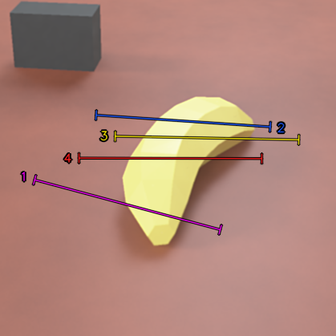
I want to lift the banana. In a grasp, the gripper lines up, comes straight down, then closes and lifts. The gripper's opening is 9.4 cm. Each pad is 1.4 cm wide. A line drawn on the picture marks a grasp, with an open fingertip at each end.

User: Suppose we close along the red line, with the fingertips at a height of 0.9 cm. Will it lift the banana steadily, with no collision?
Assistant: Yes.
